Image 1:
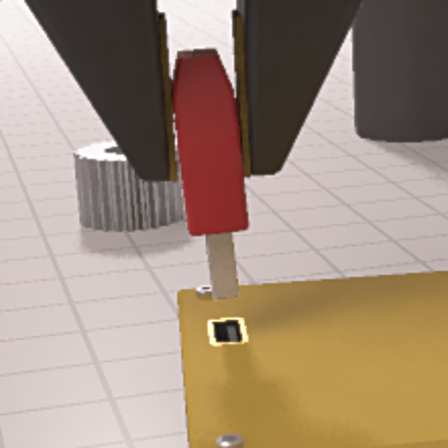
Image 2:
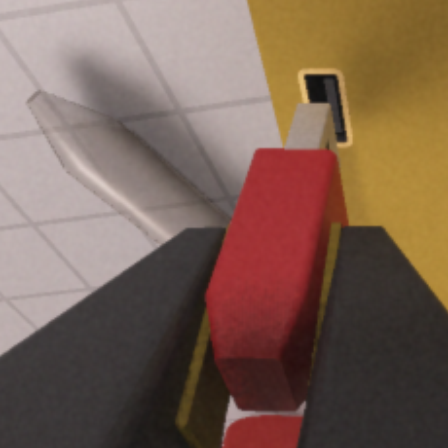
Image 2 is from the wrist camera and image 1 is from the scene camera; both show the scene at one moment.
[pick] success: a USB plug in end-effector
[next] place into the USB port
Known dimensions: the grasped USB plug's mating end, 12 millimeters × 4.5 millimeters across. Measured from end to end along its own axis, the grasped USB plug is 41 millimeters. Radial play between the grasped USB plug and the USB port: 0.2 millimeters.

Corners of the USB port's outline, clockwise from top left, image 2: x=303, y=73, x=337, y=73, x=348, y=142, x=316, y=142
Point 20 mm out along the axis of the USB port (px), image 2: x=311, y=202
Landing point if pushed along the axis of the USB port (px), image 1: x=227, y=330
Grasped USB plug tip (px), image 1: x=224, y=289
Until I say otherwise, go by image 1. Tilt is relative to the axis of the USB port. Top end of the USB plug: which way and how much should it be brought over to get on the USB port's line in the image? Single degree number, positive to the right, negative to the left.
3°
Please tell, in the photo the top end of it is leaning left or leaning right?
left
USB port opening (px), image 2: x=326, y=109
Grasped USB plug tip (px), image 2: x=320, y=137
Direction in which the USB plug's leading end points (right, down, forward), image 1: [0.07, 0.95, 0.31]
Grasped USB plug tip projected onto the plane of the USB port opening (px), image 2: x=326, y=105
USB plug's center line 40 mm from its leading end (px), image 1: x=198, y=60
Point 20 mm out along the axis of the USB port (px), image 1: x=220, y=221
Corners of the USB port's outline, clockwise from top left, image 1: x=211, y=321, x=238, y=319, x=243, y=341, x=215, y=343
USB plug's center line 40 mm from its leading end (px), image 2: x=260, y=375
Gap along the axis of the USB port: 7.6 mm
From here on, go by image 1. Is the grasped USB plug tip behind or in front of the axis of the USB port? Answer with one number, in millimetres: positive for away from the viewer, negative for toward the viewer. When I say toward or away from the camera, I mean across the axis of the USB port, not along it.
0.7
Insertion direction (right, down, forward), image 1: [0.02, 0.95, 0.31]
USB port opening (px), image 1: x=227, y=331
